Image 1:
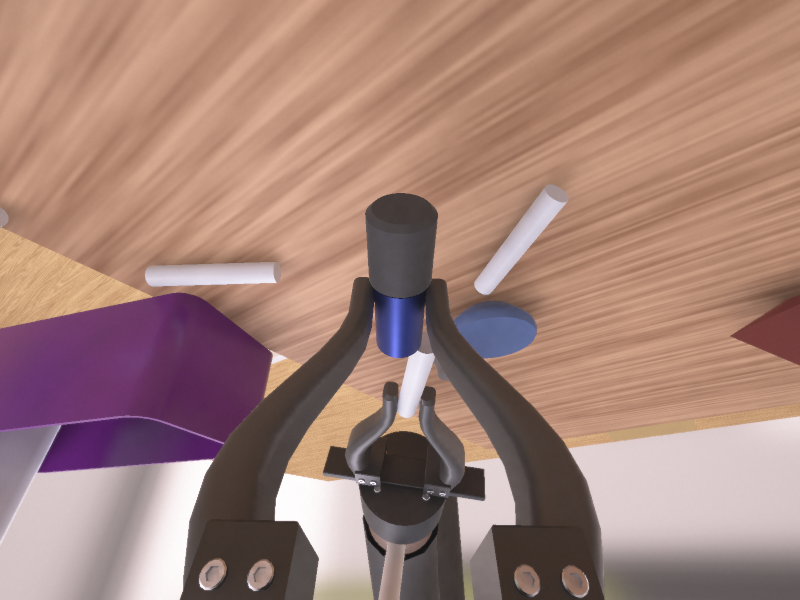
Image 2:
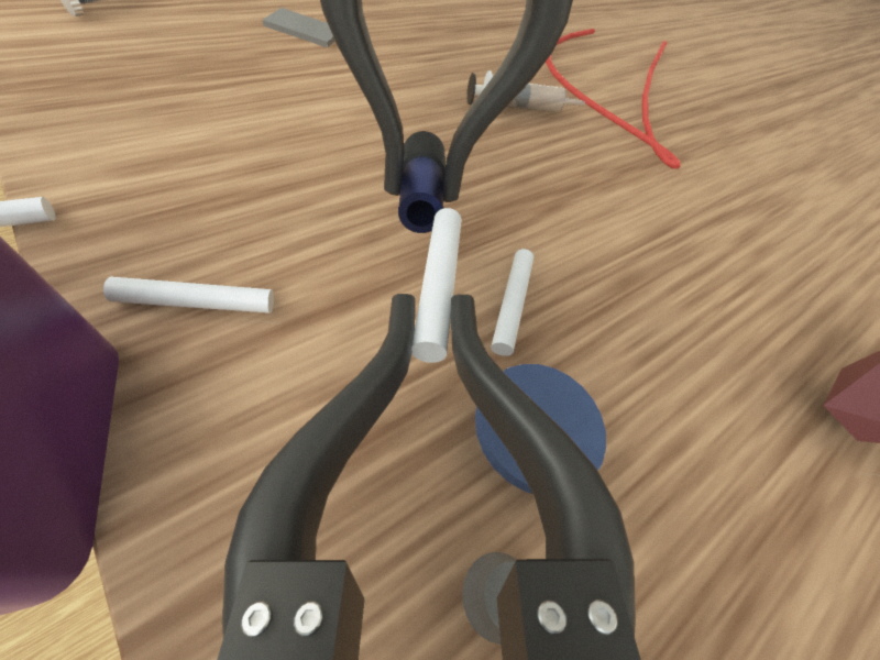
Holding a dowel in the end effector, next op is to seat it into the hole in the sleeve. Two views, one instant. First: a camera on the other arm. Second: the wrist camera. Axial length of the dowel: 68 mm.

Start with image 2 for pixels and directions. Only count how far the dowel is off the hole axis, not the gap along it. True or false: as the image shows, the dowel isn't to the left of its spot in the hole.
True
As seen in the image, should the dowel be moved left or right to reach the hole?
Left
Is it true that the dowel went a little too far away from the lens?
Yes
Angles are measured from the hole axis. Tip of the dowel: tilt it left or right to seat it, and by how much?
Left by 6°
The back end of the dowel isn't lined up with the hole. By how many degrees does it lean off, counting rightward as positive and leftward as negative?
-6°
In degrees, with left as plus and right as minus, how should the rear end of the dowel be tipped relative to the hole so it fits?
-6°
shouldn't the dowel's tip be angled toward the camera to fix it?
no
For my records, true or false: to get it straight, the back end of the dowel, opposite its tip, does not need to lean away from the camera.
True
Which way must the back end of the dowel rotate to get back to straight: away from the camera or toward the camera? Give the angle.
Toward the camera, 5°
